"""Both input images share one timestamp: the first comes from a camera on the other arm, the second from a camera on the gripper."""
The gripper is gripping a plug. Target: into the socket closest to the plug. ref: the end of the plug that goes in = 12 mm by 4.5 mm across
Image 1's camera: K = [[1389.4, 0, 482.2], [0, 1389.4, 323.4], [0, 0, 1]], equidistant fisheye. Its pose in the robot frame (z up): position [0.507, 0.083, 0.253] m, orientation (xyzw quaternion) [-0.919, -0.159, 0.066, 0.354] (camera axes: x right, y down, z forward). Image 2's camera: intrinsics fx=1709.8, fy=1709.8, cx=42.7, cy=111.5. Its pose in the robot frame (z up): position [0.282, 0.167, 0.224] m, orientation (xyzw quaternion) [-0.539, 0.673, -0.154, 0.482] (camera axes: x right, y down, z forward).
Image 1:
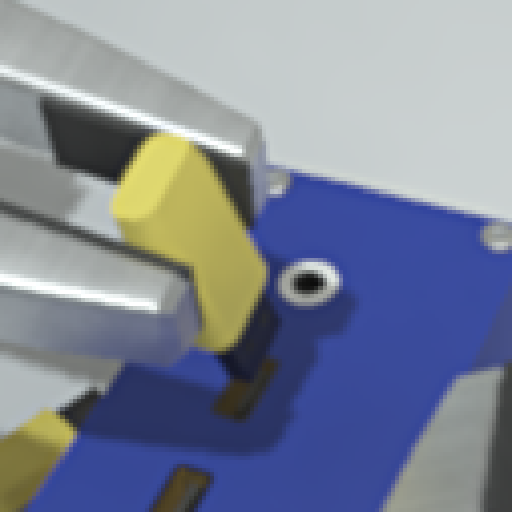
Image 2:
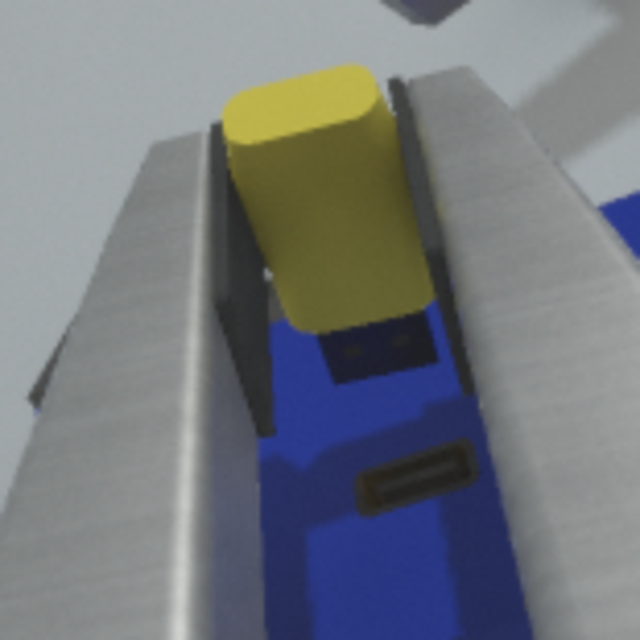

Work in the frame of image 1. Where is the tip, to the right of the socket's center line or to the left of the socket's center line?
right

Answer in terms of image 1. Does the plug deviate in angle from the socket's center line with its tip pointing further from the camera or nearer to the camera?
further

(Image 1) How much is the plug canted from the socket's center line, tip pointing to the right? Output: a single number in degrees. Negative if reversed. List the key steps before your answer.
Tip at [256, 350]
30 mm back along its center line: [183, 231]
If it were straight, that would be at [229, 210]
The difference has a component of 48.8 px to the left
At about 7.1 px/mm, that's 48.8 / 7.1 = 6.9 mm
Its rear end leans asin(6.9 / 30) = 13° that way, so its tip points to the right
=> 13

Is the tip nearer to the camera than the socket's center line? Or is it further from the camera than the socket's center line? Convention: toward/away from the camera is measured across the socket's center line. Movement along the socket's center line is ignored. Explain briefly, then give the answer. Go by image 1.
Image 1: tip at [256, 350], socket at [246, 386]
Image 2: tip at [383, 360], socket at [415, 477]
Let g be the gap along the axis, d the offset away from image 1's camera, and s the offset to the right in image 1
s ≈ 2.8 mm
In image 1 it looks 5.2 mm out along the axis: 0.65 g + 0.76 d - 0.01 s = 5.2
In image 2 it looks 12.7 mm out along the axis: 0.7 g - 0.23 d + 0.68 s = 12.7
Solving: g = 13.8 mm, d = -4.9 mm
=> nearer

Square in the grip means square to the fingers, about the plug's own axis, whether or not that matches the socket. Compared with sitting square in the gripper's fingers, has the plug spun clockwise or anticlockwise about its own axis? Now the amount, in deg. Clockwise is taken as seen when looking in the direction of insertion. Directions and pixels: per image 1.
0 deg
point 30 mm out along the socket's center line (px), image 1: [219, 258]
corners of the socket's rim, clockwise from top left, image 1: [248, 355], [276, 363], [243, 419], [215, 410]
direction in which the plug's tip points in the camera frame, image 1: [0.22, 0.57, 0.79]
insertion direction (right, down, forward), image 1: [0.01, 0.67, 0.74]
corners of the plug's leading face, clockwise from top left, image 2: [328, 355], [433, 332], [440, 364], [334, 387]
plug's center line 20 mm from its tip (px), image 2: [346, 248]
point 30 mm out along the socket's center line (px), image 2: [308, 301]
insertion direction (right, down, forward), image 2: [0.48, 0.73, 0.49]
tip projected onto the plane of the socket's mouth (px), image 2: [429, 437]
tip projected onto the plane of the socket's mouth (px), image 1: [267, 406]

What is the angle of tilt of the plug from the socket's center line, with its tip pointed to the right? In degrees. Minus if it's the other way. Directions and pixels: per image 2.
-7

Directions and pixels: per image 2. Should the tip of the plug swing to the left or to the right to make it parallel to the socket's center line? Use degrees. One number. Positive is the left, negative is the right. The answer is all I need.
-7
